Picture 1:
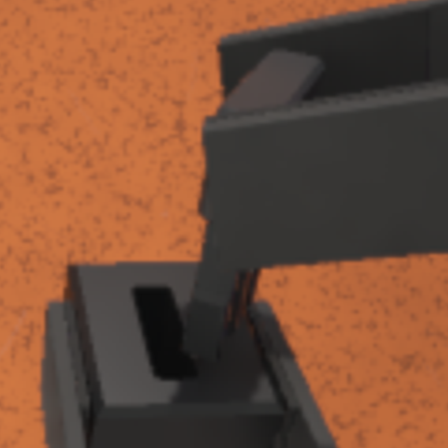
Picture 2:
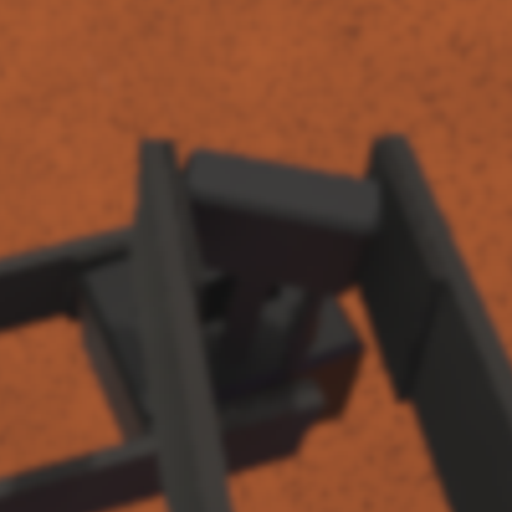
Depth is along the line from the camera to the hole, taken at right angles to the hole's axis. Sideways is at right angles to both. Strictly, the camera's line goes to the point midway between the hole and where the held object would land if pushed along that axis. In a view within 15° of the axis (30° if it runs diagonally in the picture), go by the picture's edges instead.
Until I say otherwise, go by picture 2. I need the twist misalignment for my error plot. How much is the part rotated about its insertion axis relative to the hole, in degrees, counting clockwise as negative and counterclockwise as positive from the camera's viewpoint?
-33°
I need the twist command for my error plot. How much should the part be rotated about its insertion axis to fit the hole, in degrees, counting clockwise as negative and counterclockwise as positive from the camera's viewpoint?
33°
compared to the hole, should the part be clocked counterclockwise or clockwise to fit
counterclockwise
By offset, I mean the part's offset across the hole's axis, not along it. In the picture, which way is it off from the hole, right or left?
right
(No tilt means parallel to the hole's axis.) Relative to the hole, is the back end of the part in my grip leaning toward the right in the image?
Yes
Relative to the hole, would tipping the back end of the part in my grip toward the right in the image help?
No
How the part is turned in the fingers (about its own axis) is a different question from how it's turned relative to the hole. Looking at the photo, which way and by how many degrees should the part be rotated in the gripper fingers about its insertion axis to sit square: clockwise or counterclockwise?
counterclockwise, 15°
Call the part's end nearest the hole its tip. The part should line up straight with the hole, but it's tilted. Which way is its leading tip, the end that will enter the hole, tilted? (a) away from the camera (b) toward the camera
b
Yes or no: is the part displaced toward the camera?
Yes
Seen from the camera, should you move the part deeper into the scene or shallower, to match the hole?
Deeper
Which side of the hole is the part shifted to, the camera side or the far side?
The camera side, 8.8 mm.
